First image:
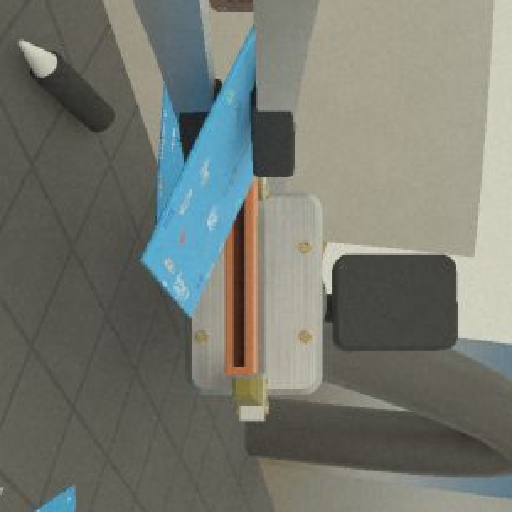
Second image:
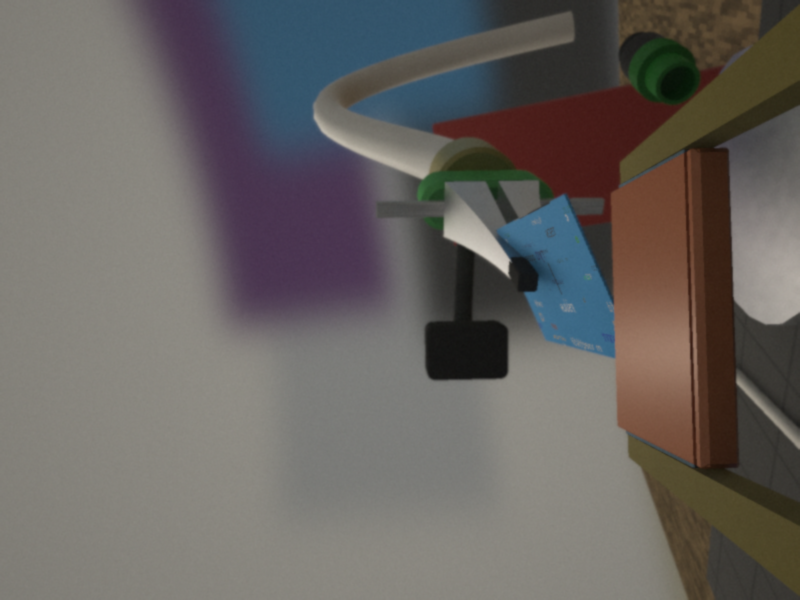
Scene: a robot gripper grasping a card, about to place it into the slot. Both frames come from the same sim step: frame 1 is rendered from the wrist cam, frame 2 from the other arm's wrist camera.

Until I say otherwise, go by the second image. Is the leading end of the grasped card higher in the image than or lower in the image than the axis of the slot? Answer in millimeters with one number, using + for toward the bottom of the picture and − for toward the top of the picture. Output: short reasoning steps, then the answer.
Tip at (603, 279), slot at (627, 308)
Gap along the axis ≈ 16.1 mm
Pushed straight in, it lands at (627, 275)
Its miss has a component of 32.9 px toward the top of the picture
Scale that way ≈ 3.88 px/mm
Offset = 32.9 / 3.88 = 8.5 mm
Final answer: -8.5
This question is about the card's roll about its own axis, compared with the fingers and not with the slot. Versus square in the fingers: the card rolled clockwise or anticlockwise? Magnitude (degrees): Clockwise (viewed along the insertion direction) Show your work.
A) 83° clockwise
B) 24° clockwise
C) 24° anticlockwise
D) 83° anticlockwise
Across its tip, its midline runs from (567, 198) to (639, 360)
Square in the fingers, that would run from (602, 190) to (604, 368)
So it's rolled about 24° clockwise
Final answer: B
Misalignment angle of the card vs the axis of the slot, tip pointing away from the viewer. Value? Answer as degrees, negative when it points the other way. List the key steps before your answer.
Tip at (603, 279)
50 mm back along its center line: (547, 283)
If it were straight, that would be at (552, 287)
The difference has a component of 3.9 px toward the viewer
At about 2.62 px/mm, that's 3.9 / 2.62 = 1.5 mm
Its back end leans asin(1.5 / 50) = 2° that way, so its tip points away from the viewer
Final answer: 2
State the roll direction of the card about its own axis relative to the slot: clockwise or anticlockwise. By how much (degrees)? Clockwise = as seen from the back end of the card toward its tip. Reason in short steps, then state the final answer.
Across its tip, its midline runs from (567, 198) to (639, 360)
Matched to the slot, that would run from (602, 190) to (604, 368)
So it's rolled about 24° clockwise
Final answer: clockwise, 24°
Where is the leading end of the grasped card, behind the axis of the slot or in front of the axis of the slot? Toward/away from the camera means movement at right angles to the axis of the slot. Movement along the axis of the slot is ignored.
behind
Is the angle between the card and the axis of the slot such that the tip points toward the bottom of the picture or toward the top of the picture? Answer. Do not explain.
down
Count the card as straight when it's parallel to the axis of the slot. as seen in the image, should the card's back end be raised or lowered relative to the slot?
it should be lowered.
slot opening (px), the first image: (239, 258)
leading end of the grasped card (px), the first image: (234, 215)
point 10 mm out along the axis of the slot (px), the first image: (237, 253)
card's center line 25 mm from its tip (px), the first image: (232, 191)
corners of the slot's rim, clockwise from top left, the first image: (234, 154), (245, 154), (244, 366), (233, 366)
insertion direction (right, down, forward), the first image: [0.00, -0.11, 0.99]
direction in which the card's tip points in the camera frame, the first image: [-0.03, -0.08, 1.00]
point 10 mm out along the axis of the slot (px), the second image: (611, 308)
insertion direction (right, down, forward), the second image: [0.02, -0.02, -1.00]
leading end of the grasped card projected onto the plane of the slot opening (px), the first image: (238, 226)
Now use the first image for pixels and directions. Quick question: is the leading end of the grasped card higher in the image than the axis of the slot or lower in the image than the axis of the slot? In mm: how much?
higher, 8.5 mm
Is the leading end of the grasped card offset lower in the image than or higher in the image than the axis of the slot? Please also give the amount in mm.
higher, 8.5 mm
